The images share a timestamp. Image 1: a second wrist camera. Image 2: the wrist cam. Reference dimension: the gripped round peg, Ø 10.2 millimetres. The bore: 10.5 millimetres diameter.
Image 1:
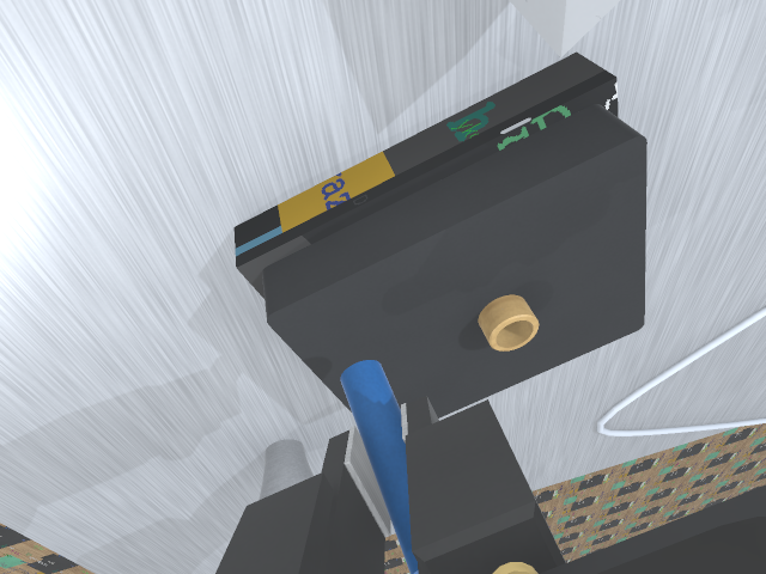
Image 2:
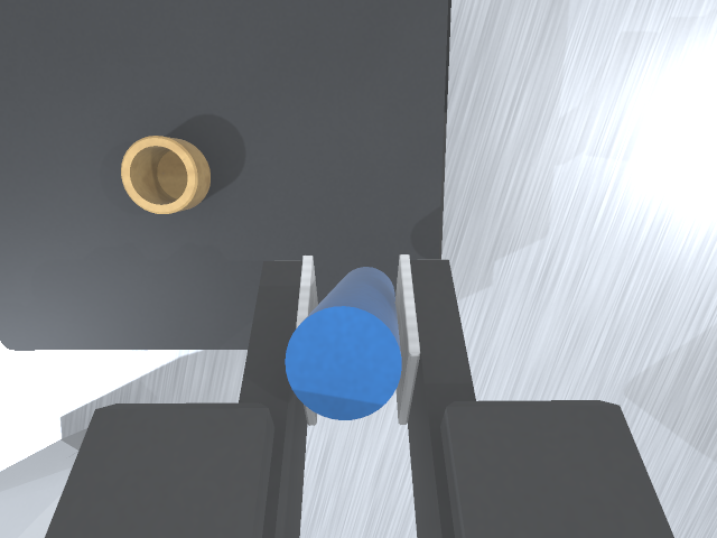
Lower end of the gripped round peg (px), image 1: [361, 373]
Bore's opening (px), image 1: [514, 334]
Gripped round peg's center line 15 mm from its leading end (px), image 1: [383, 429]
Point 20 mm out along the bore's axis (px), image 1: [550, 395]
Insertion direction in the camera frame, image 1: [-0.24, -0.67, 0.70]
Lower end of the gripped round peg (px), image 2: [366, 295]
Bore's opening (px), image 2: [158, 175]
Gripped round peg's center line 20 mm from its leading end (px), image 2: [359, 315]
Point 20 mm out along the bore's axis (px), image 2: [99, 178]
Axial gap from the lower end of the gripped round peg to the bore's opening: 6.5 mm
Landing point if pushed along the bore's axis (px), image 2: [365, 286]
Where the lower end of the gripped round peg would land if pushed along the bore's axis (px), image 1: [355, 352]
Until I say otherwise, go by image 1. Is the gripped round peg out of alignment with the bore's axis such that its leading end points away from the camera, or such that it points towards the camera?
Towards
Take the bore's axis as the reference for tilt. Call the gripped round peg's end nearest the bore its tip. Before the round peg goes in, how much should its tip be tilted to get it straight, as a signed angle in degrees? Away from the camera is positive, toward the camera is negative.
+7.4°
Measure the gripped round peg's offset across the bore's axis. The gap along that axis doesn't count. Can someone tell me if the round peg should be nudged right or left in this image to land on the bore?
It should be nudged right.
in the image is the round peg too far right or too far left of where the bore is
too far left
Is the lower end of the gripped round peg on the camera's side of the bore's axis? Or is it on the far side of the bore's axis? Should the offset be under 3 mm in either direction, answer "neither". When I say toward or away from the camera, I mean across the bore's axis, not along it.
Camera's side
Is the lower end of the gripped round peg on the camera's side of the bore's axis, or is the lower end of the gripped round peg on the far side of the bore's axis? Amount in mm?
19.1 mm to the camera's side
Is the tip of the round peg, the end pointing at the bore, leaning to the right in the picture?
No
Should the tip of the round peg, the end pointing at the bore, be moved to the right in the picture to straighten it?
Yes
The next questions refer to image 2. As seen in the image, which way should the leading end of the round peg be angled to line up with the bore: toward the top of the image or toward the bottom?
top
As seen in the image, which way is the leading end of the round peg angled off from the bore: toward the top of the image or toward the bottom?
bottom
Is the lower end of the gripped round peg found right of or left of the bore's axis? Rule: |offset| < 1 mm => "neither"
Right
